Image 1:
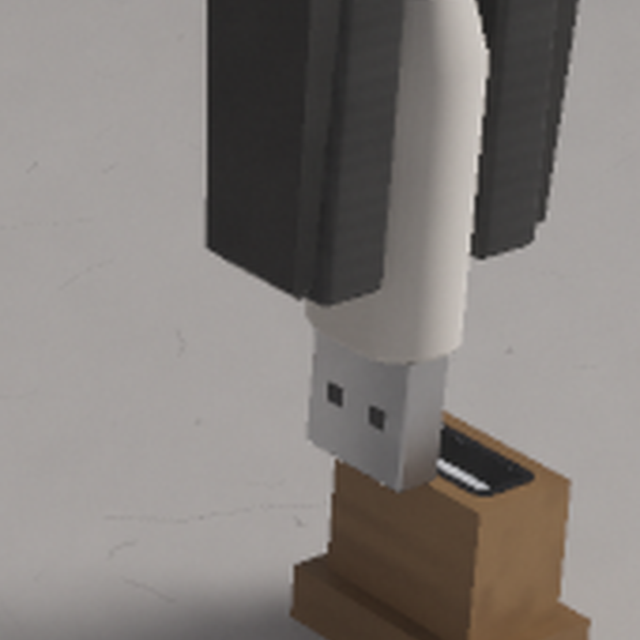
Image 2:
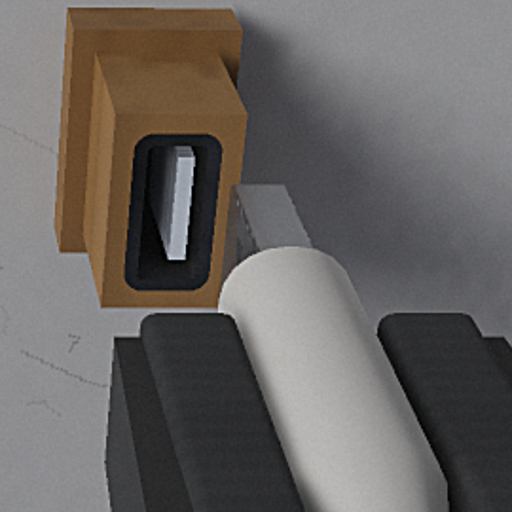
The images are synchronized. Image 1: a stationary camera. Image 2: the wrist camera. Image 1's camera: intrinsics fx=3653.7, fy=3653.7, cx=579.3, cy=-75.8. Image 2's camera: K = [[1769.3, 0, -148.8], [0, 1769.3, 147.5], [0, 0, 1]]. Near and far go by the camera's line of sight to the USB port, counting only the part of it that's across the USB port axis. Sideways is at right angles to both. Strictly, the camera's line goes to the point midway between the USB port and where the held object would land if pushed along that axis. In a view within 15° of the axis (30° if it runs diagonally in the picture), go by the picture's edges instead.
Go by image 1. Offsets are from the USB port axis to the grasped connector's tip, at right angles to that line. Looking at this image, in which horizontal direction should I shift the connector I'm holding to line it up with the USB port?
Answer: To the right.
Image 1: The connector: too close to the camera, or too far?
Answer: Too close
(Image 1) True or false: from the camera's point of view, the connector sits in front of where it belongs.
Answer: True
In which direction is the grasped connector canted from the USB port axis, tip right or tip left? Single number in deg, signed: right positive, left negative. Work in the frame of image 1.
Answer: 0
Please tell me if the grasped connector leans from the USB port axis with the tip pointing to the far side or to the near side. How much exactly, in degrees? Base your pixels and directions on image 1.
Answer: 0°
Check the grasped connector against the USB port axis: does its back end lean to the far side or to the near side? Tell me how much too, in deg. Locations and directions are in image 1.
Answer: 0°
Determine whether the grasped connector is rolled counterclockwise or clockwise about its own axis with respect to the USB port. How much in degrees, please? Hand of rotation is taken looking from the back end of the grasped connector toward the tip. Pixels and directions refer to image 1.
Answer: 0°
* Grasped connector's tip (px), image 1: [370, 461]
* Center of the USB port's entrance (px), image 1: [453, 456]
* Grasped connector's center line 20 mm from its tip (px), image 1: [390, 243]
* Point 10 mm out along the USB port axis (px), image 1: [462, 349]
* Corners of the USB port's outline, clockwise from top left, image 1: [383, 436], [425, 421], [524, 476], [481, 491]
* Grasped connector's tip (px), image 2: [250, 247]
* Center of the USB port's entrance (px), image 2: [172, 213]
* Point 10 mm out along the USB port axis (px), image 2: [193, 274]
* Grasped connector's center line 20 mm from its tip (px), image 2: [303, 381]
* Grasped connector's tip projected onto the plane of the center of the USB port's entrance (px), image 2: [250, 246]
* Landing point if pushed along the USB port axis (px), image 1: [370, 463]
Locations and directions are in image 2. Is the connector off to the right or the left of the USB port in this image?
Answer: The right
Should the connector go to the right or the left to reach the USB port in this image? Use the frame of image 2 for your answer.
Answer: The left
